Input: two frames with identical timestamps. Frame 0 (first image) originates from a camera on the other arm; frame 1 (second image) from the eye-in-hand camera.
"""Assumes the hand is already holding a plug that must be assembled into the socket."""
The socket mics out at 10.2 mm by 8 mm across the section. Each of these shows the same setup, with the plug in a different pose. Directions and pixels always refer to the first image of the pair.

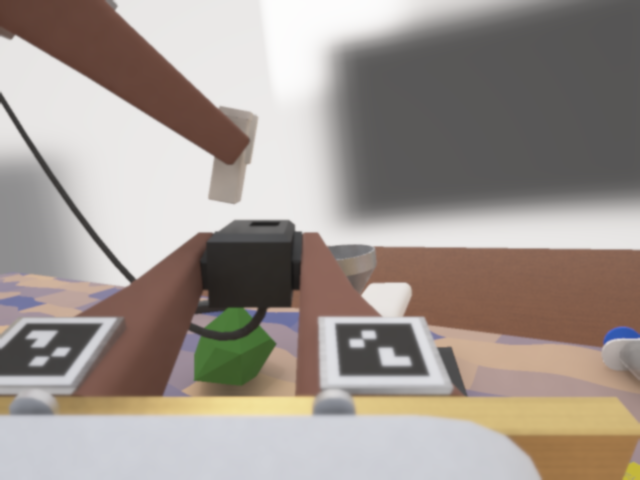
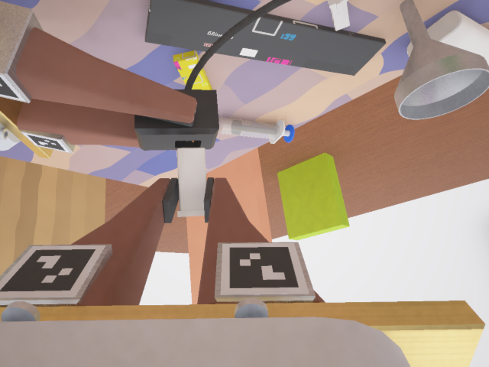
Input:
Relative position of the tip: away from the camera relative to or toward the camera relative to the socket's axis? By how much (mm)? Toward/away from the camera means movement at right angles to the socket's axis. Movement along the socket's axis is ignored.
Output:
away, 1.8 mm
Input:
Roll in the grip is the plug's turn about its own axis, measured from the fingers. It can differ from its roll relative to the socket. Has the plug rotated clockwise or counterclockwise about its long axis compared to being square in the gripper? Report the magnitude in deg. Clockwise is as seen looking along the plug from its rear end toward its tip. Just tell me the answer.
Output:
clockwise, 11 degrees
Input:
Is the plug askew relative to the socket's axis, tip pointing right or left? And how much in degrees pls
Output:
left, 11 degrees
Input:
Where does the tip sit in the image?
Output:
(224, 200)

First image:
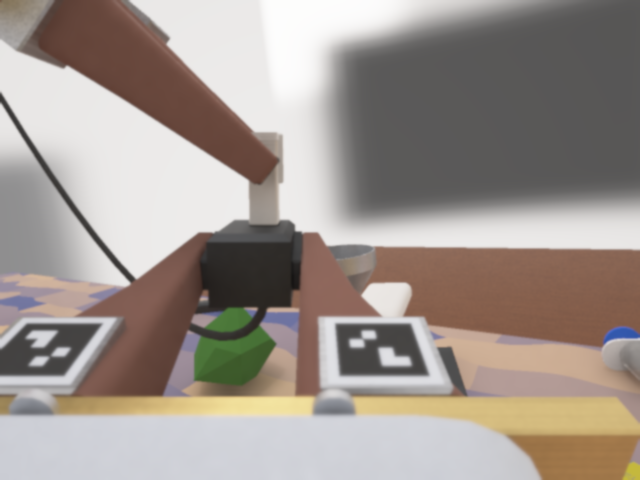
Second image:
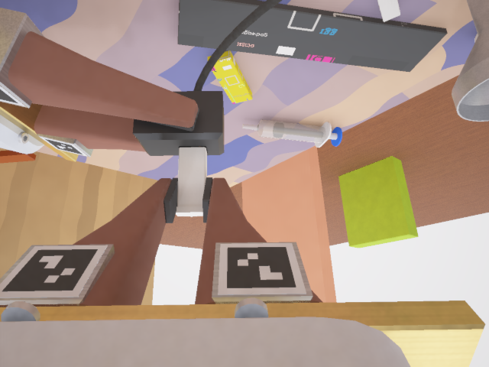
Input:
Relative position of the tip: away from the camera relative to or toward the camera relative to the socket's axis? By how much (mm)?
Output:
0.0 mm
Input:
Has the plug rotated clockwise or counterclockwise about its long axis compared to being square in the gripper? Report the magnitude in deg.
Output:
0 degrees
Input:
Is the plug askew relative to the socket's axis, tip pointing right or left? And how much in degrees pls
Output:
0 degrees
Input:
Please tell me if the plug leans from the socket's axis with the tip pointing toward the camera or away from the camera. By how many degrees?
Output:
0 degrees
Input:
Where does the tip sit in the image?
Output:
(265, 223)

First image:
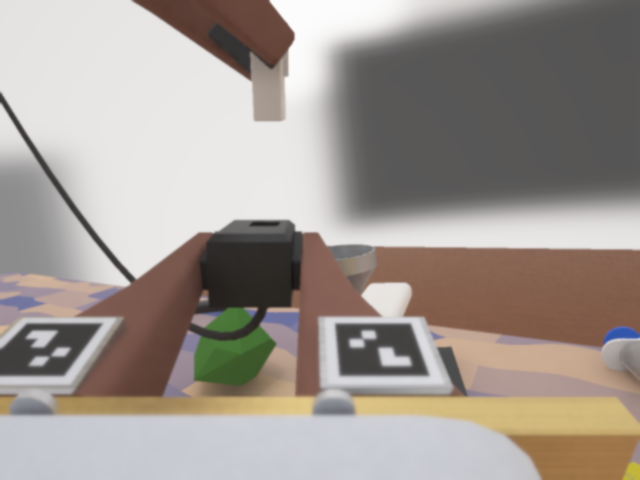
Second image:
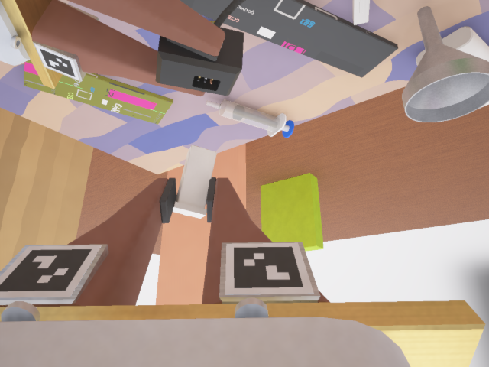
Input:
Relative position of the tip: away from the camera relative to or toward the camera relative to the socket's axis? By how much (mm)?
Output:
away, 0.8 mm
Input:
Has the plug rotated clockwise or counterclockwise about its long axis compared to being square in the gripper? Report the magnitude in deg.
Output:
clockwise, 19 degrees
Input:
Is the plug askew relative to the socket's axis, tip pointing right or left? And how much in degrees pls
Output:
right, 1 degree
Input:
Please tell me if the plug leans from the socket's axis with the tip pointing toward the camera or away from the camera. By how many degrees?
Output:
away, 8 degrees
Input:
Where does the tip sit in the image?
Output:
(270, 120)

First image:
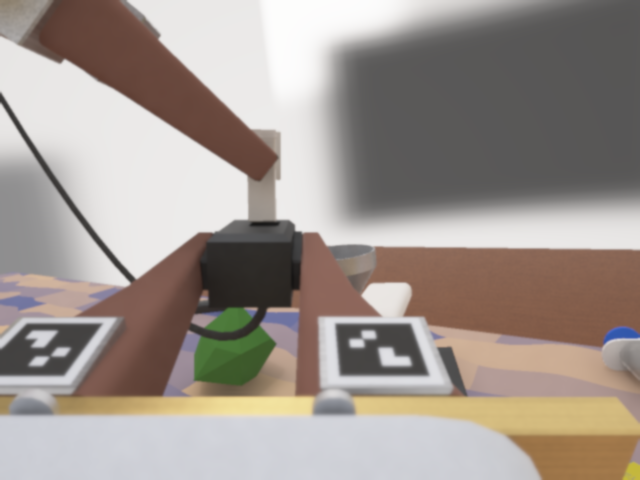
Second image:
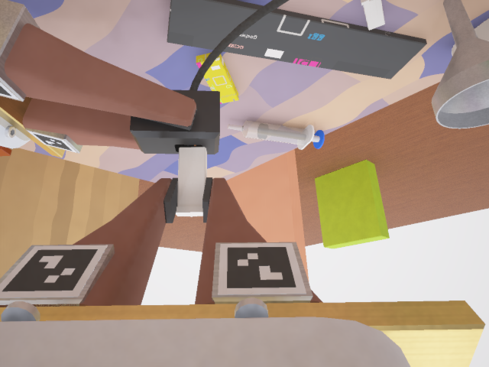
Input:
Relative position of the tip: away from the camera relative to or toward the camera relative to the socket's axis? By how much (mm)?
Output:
away, 1.8 mm
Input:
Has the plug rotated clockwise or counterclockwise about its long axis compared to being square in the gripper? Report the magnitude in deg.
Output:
0 degrees
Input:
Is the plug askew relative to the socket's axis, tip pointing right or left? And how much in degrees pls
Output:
0 degrees
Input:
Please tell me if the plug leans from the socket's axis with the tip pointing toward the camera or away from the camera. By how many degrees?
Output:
0 degrees
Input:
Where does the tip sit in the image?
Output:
(262, 219)
